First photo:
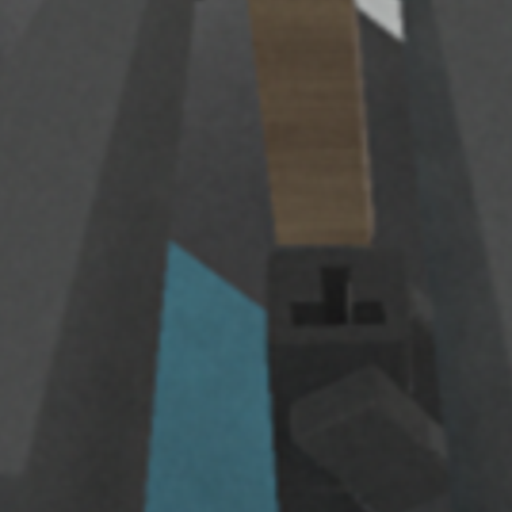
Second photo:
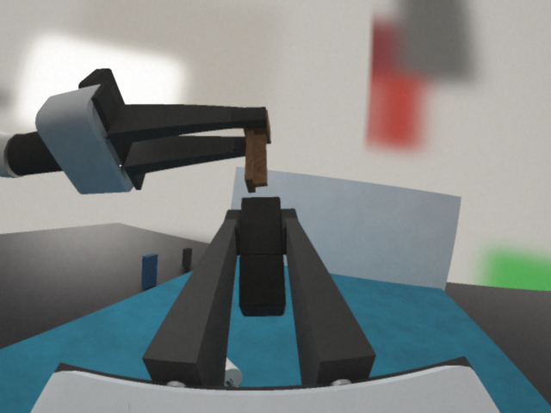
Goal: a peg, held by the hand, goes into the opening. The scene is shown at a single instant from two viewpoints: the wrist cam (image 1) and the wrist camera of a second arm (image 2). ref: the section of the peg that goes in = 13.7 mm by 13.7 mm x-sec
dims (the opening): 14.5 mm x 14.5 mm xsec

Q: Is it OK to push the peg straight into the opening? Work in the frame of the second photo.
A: Not yet. Tilt the peg's tail end 4 degrees toward the camera, pivoting on its tip. Turn it 8 degrees counterclockwise, as seen from its tail end. Shift the peg 2.8 mm right and 1.1 mm toward the camera. Then slide it straight in.
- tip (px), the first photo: (329, 217)
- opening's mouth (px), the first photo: (336, 293)
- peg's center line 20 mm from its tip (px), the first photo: (318, 110)
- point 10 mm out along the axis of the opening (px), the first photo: (335, 247)
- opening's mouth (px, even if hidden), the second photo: (261, 208)
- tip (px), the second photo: (256, 185)
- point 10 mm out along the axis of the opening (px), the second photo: (261, 195)
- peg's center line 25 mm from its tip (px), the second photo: (257, 159)
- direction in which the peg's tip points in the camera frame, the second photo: [0.04, 0.78, -0.62]
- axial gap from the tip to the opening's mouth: 18.4 mm
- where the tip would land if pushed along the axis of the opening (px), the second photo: (256, 209)
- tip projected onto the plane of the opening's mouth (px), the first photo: (330, 305)
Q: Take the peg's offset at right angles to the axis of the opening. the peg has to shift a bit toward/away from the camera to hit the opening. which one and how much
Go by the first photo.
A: away, 2.8 mm
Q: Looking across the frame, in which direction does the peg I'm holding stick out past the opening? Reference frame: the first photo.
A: To the left.
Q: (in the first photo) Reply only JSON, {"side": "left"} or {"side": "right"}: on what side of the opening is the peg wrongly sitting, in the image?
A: {"side": "left"}
